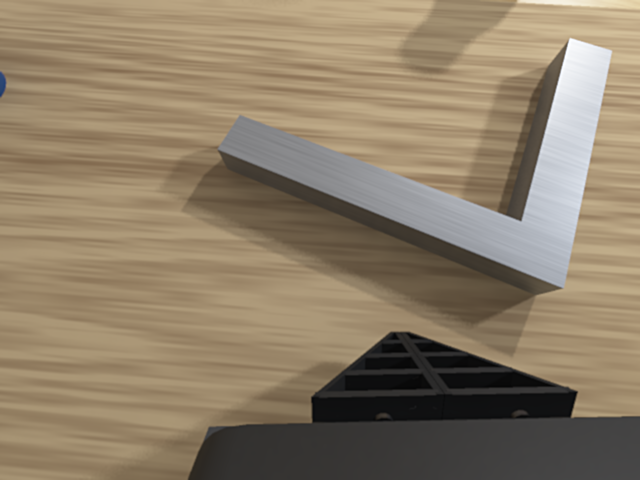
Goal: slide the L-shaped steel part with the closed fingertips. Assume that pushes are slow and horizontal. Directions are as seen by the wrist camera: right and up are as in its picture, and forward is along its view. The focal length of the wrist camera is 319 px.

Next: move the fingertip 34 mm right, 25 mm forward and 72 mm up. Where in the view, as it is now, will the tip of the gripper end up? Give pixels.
[454, 182]

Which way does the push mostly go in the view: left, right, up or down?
up

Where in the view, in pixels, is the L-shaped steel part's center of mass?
[459, 173]

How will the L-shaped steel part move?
It slides along with almost no turn.
